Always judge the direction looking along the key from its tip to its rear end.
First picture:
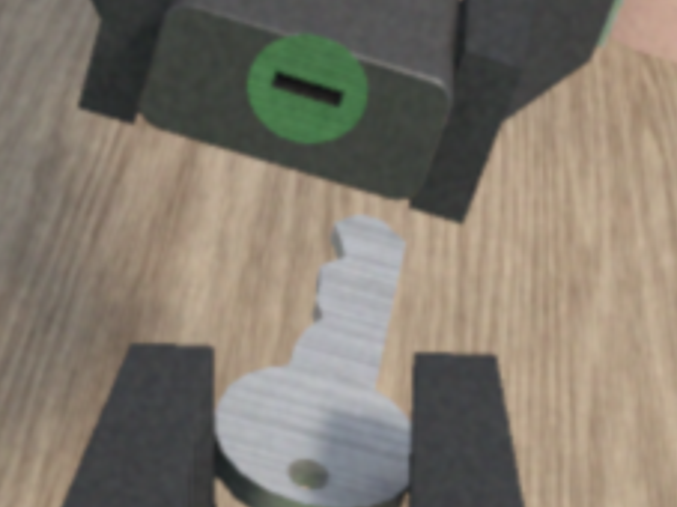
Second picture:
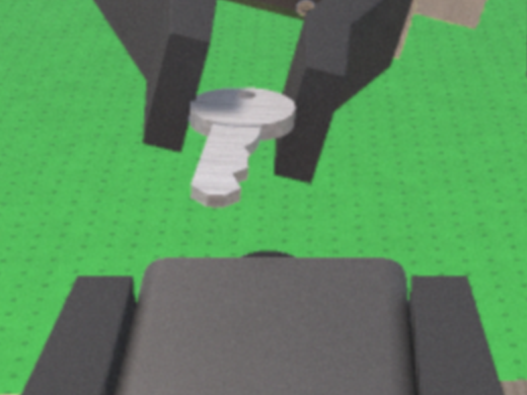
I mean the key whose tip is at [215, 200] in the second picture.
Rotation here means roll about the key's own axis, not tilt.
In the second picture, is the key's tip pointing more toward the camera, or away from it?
Toward
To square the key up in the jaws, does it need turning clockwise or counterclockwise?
Clockwise
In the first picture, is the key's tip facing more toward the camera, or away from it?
Away
